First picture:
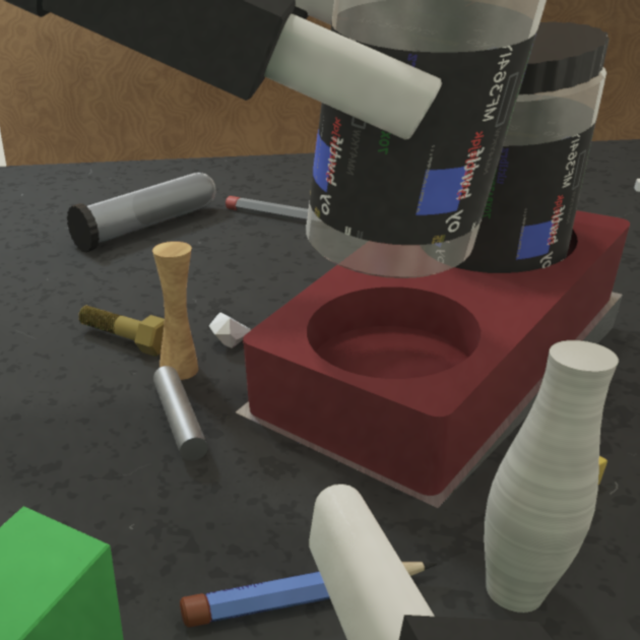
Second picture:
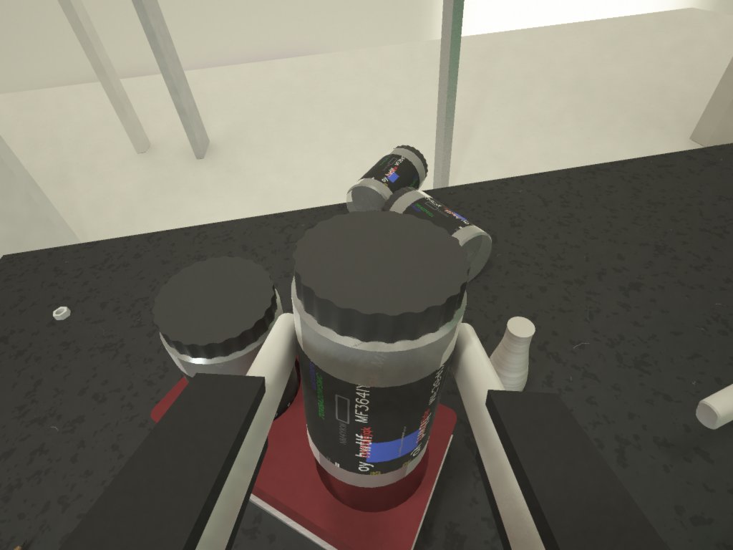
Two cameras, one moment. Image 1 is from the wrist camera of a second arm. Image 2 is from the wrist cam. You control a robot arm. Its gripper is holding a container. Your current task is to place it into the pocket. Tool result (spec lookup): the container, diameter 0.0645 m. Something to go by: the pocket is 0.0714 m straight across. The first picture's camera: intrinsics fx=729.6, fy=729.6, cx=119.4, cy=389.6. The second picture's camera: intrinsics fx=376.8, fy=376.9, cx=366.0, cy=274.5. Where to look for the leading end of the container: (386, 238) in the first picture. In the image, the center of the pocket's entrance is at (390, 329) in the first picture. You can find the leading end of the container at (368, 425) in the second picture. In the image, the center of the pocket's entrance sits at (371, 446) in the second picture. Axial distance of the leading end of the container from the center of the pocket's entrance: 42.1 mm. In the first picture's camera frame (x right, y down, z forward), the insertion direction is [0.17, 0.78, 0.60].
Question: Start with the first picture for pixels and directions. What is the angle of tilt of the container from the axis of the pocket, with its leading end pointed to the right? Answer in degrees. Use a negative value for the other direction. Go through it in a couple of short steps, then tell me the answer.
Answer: Leading end at (386, 238)
50 mm back along its center line: (411, 115)
If it were straight, that would be at (392, 114)
The difference has a component of 19.2 px to the right
At about 2.94 px/mm, that's 19.2 / 2.94 = 6.5 mm
Its back end leans asin(6.5 / 50) = 7° that way, so its leading end points to the left
Answer: -7

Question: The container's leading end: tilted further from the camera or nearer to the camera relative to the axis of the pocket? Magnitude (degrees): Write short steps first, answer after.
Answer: Leading end at (386, 238)
50 mm back along its center line: (411, 115)
If it were straight, that would be at (392, 114)
The difference has a component of 0.9 px nearer to the camera
At about 0.96 px/mm, that's 0.9 / 0.96 = 0.9 mm
Its back end leans asin(0.9 / 50) = 1° that way, so its leading end points further from the camera
Answer: 1° further

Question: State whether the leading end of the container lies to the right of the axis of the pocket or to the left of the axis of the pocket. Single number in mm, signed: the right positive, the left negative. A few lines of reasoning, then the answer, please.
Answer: Leading end at (386, 238), pocket at (390, 329)
Gap along the axis ≈ 42.1 mm
Pushed straight in, it lands at (382, 324)
Its miss has a component of 8.7 px to the left
Scale that way ≈ 2.42 px/mm
Offset = 8.7 / 2.42 = 3.6 mm
Answer: -3.6

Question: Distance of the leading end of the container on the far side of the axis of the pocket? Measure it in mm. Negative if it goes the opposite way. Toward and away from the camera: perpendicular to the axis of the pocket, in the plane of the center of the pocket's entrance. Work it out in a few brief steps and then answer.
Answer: The first picture: leading end at (386, 238), pocket at (390, 329)
The second picture: leading end at (368, 425), pocket at (371, 446)
Let g be the gap along the axis, d the offset away from the first picture's camera, and s the offset to the right in the first picture
s ≈ -3.6 mm
In the first picture it looks 36.8 mm out along the axis: 0.83 g + 0.56 d = 36.8
In the second picture it looks -2.9 mm across the axis (right is positive): -0.99 d - 0.14 s = -2.9
Solving: g = 42.0 mm, d = 3.4 mm
Answer: 3.4
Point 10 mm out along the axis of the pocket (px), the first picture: (391, 309)
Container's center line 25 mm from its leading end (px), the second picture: (370, 398)
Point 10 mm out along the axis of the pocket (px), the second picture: (372, 440)
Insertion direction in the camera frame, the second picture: [-0.02, 0.69, 0.72]
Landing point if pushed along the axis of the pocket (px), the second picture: (366, 452)
